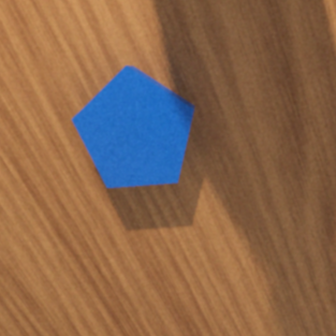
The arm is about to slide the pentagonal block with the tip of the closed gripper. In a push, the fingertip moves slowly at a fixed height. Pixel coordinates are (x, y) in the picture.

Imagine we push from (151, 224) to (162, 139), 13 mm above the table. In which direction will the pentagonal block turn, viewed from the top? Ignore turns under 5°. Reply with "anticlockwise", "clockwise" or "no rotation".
anticlockwise
